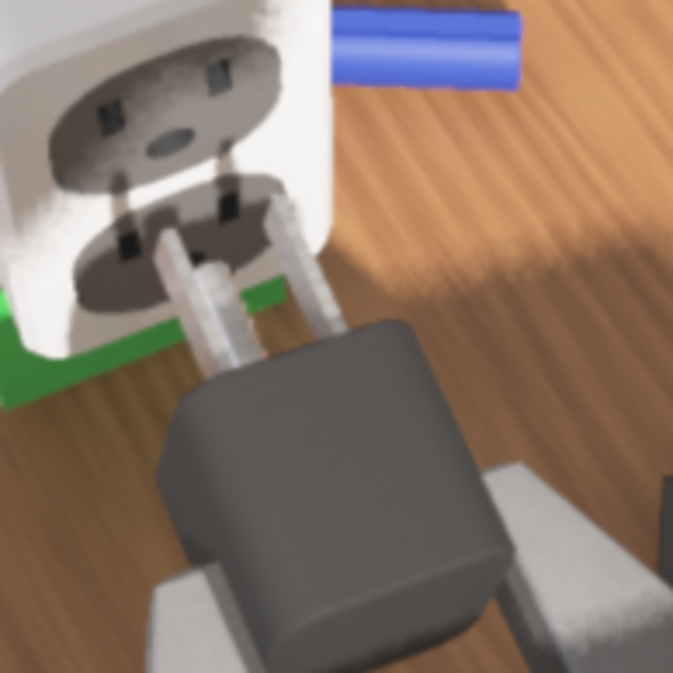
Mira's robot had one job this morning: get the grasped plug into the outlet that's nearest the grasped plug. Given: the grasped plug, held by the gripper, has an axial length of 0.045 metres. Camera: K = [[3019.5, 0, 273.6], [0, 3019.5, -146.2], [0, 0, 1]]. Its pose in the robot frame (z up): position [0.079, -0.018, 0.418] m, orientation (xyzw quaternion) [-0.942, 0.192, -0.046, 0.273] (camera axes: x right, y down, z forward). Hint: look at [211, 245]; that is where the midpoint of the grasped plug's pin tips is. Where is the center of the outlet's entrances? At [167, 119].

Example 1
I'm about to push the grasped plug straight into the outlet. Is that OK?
Not yet. Roll the grasped plug 10° anticlockwise, as seen from its tail end. Move the grasped plug 1.3 mm to the right and 4.1 mm further from the camera. Then push it straight in.
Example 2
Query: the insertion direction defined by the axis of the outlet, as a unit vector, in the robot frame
[0.00, 1.00, 0.00]
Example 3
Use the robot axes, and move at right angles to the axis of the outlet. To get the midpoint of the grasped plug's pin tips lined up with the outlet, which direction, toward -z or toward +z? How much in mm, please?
3.9 mm -z
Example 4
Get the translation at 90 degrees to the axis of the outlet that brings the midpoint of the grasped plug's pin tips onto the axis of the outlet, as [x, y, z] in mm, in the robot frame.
[1.8, 0.0, -3.9]
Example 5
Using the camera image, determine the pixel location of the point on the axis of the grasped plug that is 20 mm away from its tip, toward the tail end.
[284, 410]
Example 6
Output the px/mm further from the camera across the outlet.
4.0
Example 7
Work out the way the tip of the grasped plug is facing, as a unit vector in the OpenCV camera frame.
[-0.39, -0.79, 0.47]
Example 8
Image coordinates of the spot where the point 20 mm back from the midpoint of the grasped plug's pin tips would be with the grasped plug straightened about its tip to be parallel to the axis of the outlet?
[284, 408]
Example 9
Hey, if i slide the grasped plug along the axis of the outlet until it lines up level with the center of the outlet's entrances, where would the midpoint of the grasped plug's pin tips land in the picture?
[150, 109]
